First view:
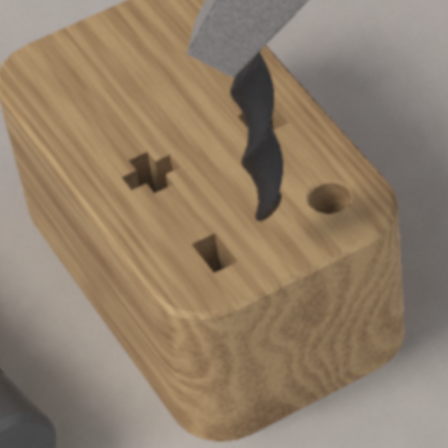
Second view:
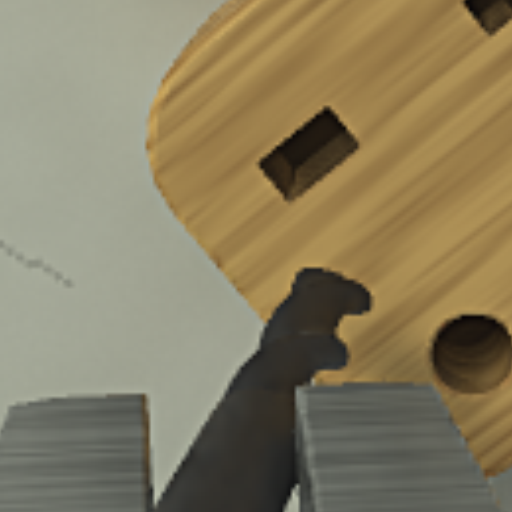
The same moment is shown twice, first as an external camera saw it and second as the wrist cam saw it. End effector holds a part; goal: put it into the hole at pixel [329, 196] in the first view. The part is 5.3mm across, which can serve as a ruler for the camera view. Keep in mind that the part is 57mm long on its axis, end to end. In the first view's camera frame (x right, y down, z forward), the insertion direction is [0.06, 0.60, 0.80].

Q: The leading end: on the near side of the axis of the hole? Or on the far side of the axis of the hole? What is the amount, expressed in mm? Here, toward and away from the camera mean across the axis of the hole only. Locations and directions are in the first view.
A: 7.8 mm to the near side

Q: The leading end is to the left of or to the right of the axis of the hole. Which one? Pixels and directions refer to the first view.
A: Left

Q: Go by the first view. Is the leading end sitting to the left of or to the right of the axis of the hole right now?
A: Left

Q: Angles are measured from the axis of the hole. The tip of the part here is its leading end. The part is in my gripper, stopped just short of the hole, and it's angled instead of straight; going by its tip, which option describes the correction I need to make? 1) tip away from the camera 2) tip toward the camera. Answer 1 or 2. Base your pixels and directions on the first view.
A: 2
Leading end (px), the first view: [268, 206]
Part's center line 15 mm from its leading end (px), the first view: [257, 131]
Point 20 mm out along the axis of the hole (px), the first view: [319, 85]
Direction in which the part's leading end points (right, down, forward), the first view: [0.05, 0.51, 0.86]
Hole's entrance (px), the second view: [473, 355]
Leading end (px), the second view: [334, 291]
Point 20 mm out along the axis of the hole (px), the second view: [493, 438]
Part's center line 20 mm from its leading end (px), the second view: [290, 374]
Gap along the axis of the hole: 7.6 mm
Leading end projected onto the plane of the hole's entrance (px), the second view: [334, 267]
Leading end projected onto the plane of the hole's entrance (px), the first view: [273, 246]
